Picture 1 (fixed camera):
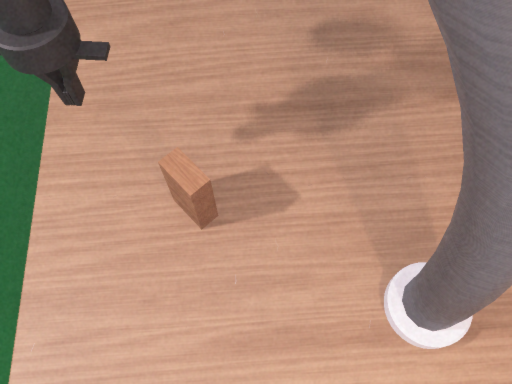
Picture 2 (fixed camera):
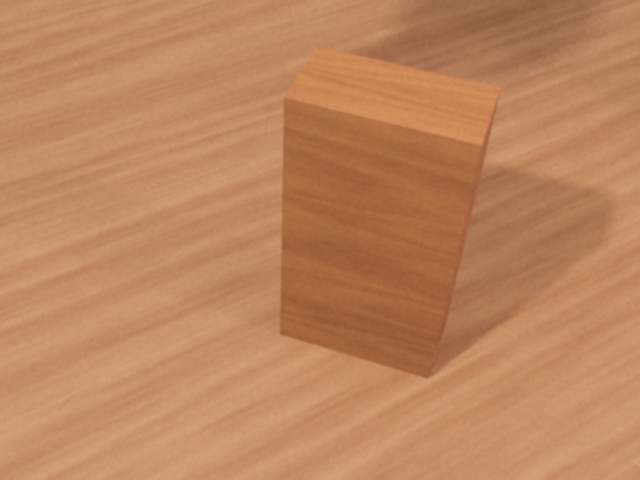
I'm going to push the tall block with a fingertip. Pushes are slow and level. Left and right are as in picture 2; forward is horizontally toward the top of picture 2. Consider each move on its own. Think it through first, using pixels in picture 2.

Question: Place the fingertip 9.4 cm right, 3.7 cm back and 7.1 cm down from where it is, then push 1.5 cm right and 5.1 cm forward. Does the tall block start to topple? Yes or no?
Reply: Center of mass: (377, 225)
Path: (350, 227) to (399, 100)
The push is 9.0 cm up, and the edge of the base is 1.3 cm past the center of mass.
Tipping takes table friction over about 0.1, and most tables have more.
Answer: Yes

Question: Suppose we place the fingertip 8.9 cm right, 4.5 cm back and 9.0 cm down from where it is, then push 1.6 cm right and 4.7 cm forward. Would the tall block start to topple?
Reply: Center of mass: (377, 225)
Path: (324, 303) to (380, 178)
The push is 7.1 cm up, and the edge of the base is 1.3 cm past the center of mass.
Tipping takes table friction over about 0.2, and most tables have more.
Answer: Yes.
